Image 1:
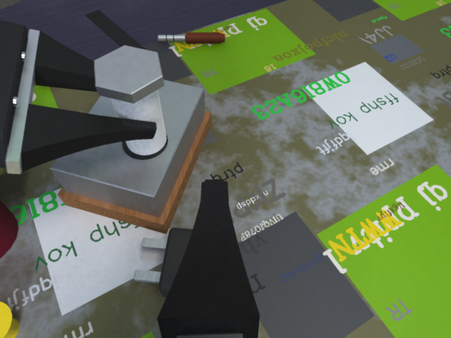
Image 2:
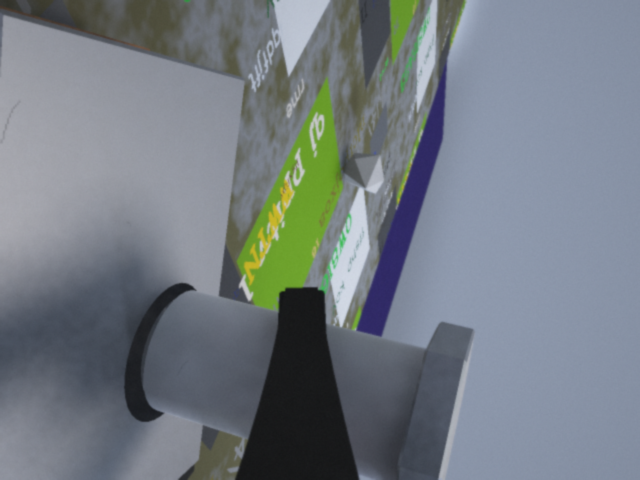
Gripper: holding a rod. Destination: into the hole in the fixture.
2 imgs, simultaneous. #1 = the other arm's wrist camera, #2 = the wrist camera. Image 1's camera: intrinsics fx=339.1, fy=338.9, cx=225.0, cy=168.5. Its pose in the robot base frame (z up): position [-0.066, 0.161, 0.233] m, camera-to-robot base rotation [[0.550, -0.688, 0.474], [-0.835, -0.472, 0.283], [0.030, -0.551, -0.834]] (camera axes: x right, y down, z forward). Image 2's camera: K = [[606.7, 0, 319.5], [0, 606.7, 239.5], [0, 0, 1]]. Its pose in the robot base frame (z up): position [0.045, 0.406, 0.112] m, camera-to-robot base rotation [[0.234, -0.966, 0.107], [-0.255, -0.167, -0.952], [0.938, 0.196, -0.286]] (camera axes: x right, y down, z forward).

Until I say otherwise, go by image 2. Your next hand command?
It's lined up and straight, so guide it straight in.
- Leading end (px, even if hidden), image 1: x=147, y=141
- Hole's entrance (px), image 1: x=145, y=141
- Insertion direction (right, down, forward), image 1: [-0.03, 0.55, 0.83]
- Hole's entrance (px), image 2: x=168, y=351
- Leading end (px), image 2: x=171, y=347
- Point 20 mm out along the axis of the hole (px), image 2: x=249, y=374
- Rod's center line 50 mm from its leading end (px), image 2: x=388, y=409
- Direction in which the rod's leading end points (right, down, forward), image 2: [-0.94, -0.20, 0.29]
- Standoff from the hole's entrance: 0.2 mm
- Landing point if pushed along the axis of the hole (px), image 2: x=171, y=347
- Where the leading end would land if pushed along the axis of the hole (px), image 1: x=147, y=141
